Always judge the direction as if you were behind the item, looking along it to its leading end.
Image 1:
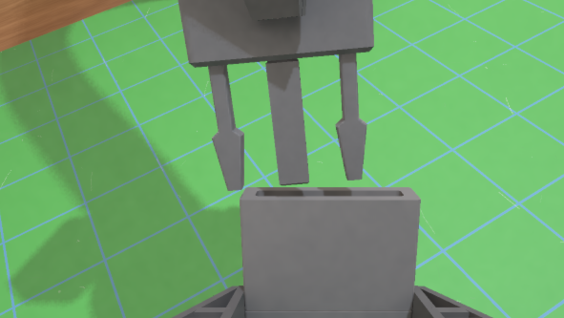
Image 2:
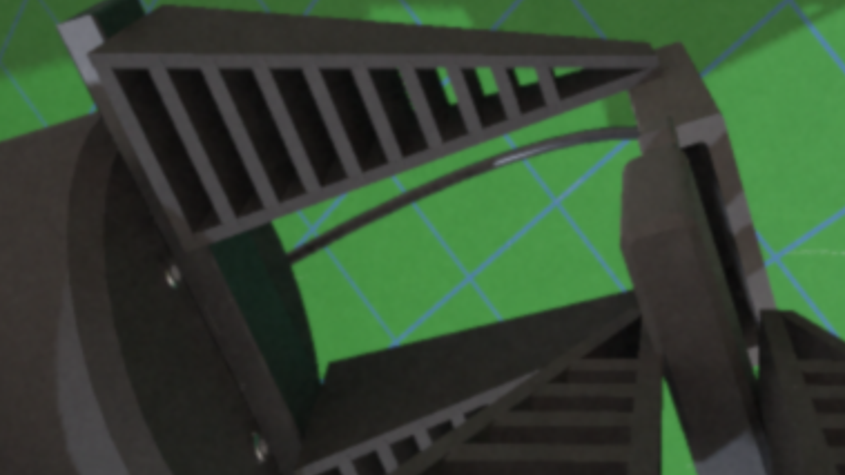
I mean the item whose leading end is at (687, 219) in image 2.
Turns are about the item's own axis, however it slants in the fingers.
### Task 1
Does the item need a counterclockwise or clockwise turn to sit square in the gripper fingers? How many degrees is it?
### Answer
clockwise, 17 degrees
